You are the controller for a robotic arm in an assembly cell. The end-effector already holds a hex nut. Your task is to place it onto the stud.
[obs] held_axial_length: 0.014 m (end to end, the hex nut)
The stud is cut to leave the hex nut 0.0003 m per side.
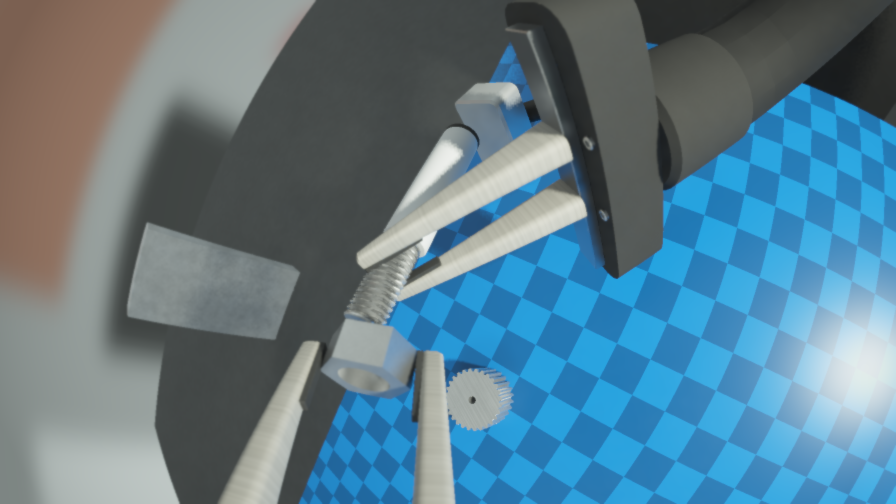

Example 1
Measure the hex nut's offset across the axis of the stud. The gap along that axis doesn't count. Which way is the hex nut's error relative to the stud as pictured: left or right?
Right
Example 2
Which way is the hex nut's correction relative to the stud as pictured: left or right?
Left
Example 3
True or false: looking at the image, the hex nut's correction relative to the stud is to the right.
False
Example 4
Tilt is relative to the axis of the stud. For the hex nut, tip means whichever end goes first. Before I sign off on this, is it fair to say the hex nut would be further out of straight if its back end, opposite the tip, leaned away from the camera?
No
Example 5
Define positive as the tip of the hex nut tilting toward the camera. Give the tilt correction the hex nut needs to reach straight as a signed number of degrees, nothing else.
16
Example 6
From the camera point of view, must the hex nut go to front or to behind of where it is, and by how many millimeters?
To behind, 11.8 mm
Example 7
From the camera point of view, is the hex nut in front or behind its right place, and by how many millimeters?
In front, 11.8 mm
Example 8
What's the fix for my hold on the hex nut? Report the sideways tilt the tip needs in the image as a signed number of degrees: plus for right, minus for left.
8°
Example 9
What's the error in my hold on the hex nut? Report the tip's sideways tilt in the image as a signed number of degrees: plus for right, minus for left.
-8°
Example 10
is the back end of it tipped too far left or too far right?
right
